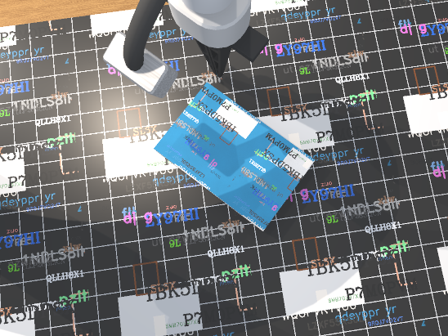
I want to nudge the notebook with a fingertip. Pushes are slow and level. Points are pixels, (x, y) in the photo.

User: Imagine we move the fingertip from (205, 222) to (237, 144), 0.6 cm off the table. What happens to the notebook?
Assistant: It slides along with almost no turn.
